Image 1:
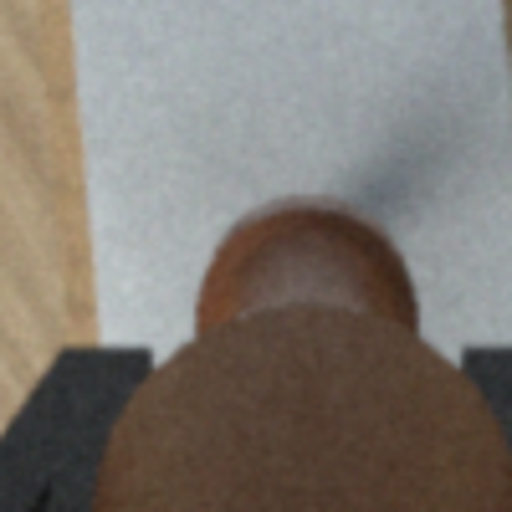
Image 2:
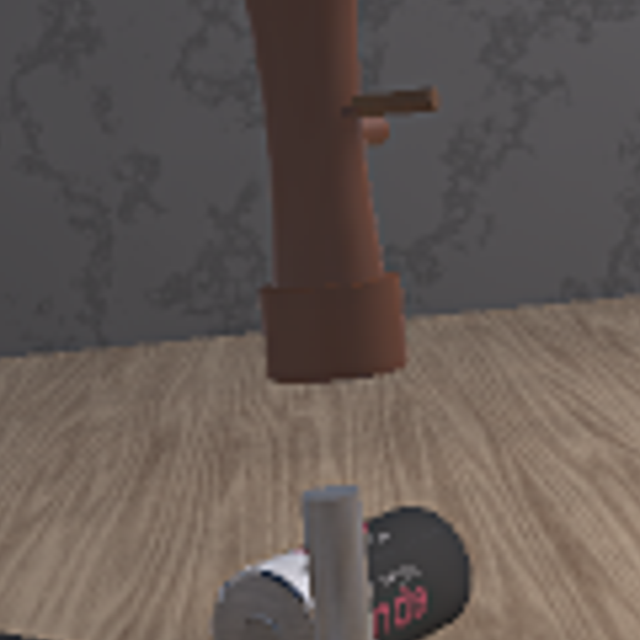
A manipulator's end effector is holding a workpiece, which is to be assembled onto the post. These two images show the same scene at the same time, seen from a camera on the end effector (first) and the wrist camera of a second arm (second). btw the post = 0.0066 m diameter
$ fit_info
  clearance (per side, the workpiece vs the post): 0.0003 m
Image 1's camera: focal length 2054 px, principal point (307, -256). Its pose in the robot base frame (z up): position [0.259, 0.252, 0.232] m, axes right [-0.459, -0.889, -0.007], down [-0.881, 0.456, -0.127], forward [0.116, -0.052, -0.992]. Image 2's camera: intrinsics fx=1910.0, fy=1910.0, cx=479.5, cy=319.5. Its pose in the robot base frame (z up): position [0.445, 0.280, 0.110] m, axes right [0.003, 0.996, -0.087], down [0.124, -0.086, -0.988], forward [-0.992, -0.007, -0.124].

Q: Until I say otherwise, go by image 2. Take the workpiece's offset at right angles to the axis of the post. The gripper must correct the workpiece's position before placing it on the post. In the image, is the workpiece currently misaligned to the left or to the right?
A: To the right
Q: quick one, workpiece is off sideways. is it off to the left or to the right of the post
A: to the right
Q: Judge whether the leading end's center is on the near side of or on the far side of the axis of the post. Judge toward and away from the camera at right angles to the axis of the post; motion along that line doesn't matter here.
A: Near side
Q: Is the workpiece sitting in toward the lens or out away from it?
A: in
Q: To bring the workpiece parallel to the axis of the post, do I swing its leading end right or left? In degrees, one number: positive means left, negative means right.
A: 0
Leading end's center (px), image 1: (307, 301)
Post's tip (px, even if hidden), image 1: (349, 290)
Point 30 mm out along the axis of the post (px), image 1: (355, 354)
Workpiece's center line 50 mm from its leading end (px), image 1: (307, 458)
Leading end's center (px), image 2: (338, 372)
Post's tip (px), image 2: (330, 492)
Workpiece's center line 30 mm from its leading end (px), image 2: (310, 93)
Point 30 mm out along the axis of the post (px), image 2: (303, 220)
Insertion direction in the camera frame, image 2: [0.09, 0.99, 0.12]
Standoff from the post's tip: 13.5 mm
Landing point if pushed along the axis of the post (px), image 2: (350, 494)
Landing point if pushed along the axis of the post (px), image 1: (308, 276)
